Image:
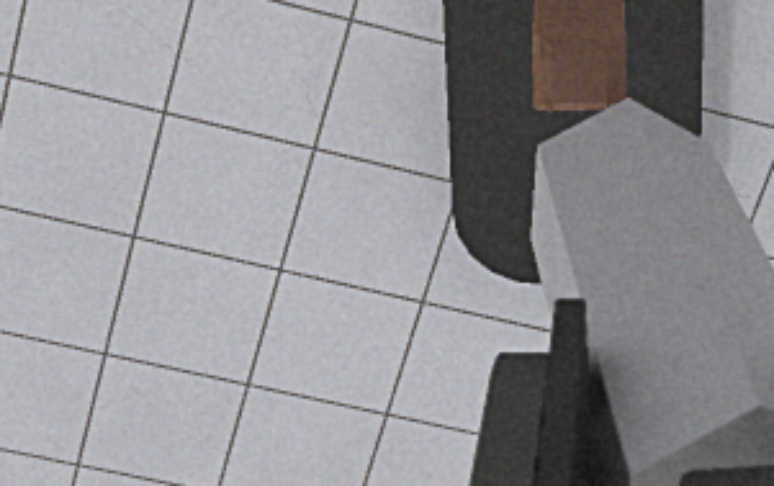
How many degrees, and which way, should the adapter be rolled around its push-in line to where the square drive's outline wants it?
5° counterclockwise.
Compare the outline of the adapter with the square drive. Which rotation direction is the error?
Clockwise
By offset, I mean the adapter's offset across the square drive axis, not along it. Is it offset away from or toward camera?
Away
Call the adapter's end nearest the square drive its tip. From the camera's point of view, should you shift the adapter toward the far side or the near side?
The near side
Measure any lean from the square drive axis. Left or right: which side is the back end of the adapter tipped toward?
Right
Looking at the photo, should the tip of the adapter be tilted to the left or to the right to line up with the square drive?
To the right.
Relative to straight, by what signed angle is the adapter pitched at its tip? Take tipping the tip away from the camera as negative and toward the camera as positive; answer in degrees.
-6°
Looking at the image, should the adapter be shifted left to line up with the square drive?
Yes
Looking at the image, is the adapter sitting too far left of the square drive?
No
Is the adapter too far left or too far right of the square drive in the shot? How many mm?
Right, 3.9 mm
